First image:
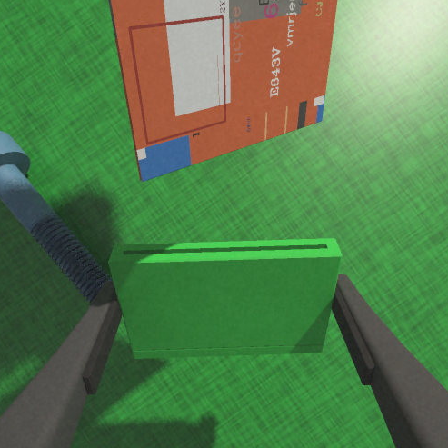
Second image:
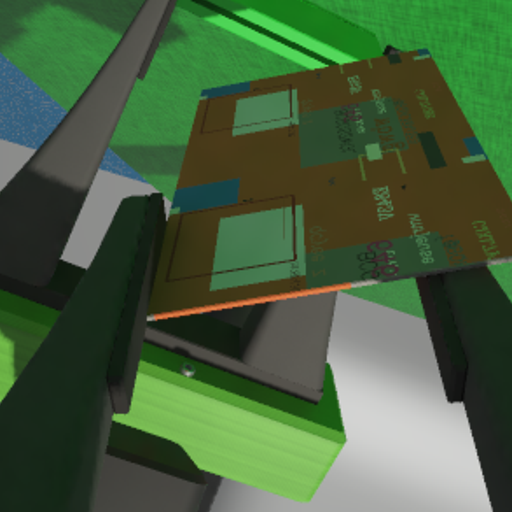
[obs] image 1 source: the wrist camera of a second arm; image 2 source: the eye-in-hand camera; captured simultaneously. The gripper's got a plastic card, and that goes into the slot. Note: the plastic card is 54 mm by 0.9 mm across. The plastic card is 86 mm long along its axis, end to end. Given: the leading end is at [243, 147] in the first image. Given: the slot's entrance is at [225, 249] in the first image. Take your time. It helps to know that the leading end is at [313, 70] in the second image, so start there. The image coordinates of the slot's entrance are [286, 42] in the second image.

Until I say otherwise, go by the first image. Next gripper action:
Roll the plastic card 37.2° clockwise, as seen from its tail end. Move the plastic card 5.0 mm left and 4.2 mm to the near side. Then guide it straight in.
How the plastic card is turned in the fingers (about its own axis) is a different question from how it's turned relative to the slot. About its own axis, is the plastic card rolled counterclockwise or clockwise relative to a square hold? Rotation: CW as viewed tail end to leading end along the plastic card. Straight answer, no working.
Counterclockwise
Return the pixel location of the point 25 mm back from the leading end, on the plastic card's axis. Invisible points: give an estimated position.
[244, 22]
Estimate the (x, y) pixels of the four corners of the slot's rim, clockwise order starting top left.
[125, 250], [324, 244], [326, 248], [123, 254]
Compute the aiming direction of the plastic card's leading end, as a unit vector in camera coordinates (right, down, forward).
[0.02, 0.78, 0.62]
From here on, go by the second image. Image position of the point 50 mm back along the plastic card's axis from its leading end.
[323, 166]
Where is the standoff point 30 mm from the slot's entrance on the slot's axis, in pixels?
[286, 81]
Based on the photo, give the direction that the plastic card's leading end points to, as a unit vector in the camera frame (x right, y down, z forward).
[-0.01, -0.45, 0.89]
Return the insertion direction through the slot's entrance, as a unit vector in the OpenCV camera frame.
[-0.01, -0.45, 0.89]
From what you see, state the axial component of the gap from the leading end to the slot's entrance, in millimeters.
26.6 mm
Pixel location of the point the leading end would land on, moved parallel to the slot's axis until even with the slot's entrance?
[309, 36]
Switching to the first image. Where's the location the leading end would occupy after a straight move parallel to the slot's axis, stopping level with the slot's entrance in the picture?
[243, 240]
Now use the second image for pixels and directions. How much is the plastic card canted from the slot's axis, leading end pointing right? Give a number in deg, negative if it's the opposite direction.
0.0
